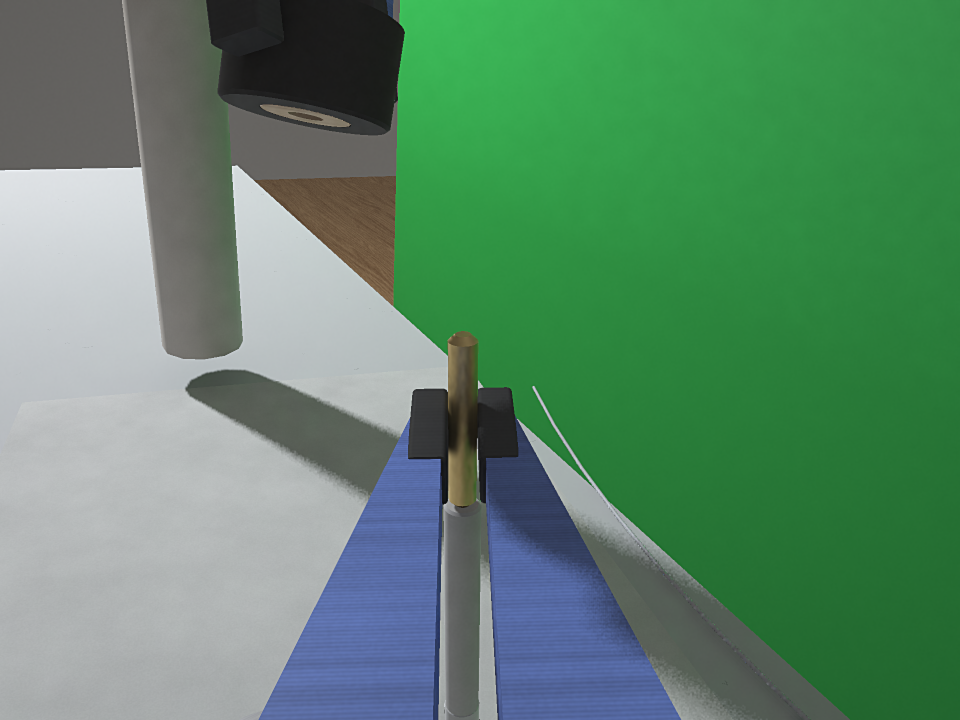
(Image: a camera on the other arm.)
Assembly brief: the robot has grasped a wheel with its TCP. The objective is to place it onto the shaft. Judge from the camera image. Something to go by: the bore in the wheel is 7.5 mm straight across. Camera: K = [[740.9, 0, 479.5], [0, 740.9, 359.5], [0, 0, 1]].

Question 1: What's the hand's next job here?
Tilt the wheel's tail end 11 deg to the left and 14 deg toward the viewer, pivoting on its leading end. Shift the wheel 30.2 mm to the right and 31.9 mm toward the viewer. Then push it straight on.
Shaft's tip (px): (463, 334)
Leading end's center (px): (305, 116)
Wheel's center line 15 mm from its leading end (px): (315, 43)
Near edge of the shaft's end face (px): (463, 337)
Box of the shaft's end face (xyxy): [454, 331, 471, 337]
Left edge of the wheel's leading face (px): (218, 99)
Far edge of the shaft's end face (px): (462, 331)
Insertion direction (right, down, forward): [-0.01, 0.91, 0.40]
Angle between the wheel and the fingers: 18 deg
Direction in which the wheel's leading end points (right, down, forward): [-0.17, 0.98, 0.14]
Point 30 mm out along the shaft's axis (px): (463, 182)
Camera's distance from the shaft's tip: 14.8 cm
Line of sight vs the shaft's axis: 68 deg
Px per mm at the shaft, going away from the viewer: 1.9
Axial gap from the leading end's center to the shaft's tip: 38.4 mm
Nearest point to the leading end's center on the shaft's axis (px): (463, 134)
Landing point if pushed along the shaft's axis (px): (319, 288)
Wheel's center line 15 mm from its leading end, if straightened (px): (299, 39)
